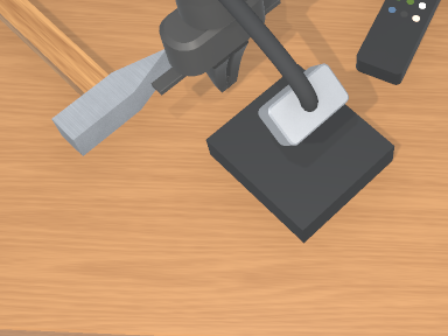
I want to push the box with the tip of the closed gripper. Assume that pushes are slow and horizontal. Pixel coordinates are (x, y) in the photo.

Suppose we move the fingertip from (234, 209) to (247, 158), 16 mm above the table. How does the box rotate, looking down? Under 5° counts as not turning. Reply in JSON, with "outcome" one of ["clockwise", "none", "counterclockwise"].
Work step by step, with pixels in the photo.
In the photo, it goes mostly up.
The center of mass is at (300, 150).
The push's line passes left of the center of mass.
Pushing up, left of the center of mass, turns it clockwise.
Answer: {"outcome": "clockwise"}
